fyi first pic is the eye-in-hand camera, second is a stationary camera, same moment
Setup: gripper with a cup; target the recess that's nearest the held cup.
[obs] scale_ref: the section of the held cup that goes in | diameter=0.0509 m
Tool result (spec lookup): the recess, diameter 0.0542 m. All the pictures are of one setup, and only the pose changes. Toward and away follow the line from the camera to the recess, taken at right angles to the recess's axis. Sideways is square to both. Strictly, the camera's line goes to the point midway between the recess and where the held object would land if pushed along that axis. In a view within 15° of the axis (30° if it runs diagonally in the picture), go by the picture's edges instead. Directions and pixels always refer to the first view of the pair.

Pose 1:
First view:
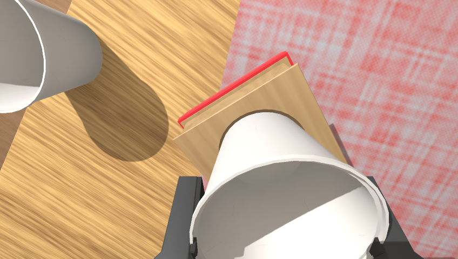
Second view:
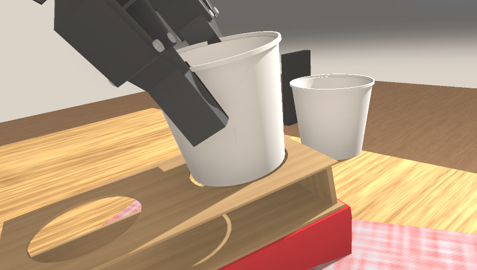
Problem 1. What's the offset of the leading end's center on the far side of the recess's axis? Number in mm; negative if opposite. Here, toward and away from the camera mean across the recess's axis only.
0
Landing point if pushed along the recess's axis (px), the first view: x=263, y=151

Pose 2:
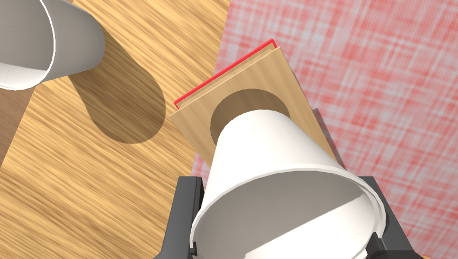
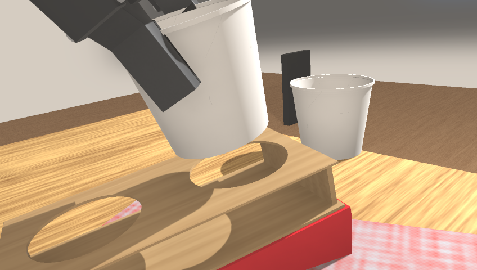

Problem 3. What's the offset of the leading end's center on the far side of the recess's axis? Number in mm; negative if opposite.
+5
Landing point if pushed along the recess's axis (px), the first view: x=255, y=133

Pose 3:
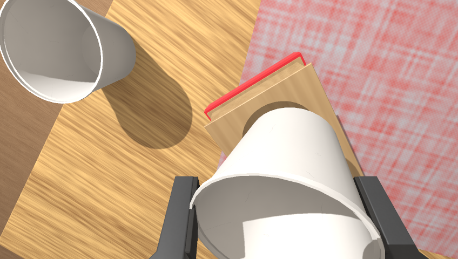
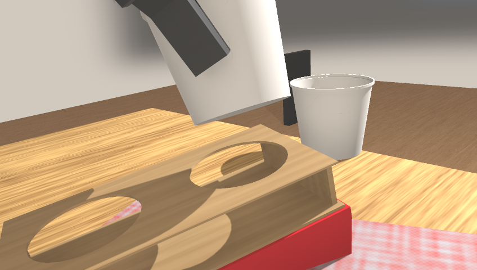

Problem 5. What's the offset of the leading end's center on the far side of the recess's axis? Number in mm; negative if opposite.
-8
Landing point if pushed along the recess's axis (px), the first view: x=280, y=125

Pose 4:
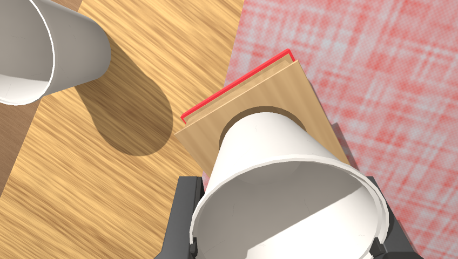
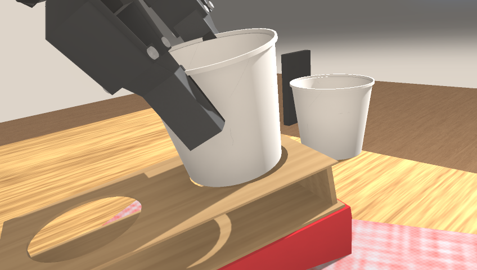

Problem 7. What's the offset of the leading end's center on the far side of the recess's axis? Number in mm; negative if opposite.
+2
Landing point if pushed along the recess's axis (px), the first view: x=263, y=150

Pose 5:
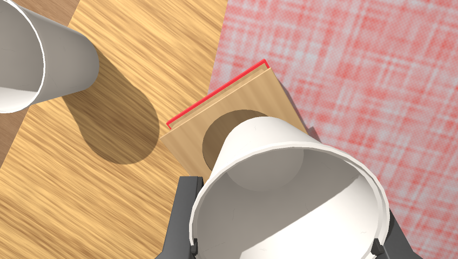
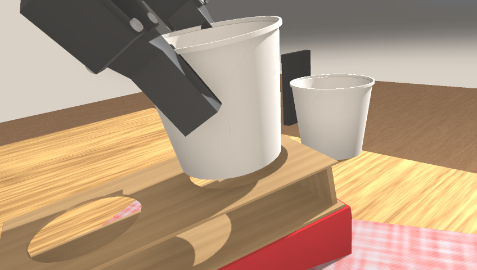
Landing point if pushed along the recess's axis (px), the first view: x=260, y=149

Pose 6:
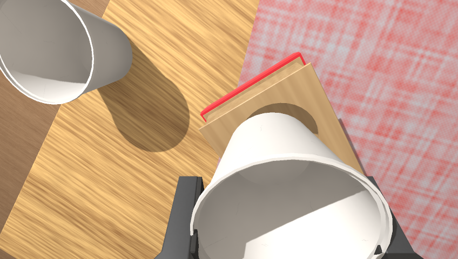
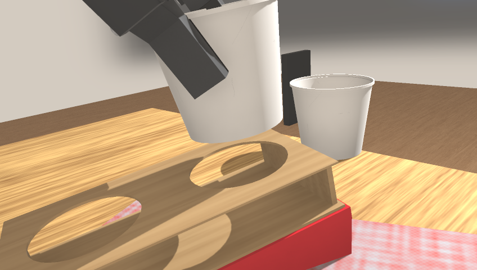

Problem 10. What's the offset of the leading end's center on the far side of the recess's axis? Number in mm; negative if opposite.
-5
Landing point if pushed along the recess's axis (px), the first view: x=266, y=137
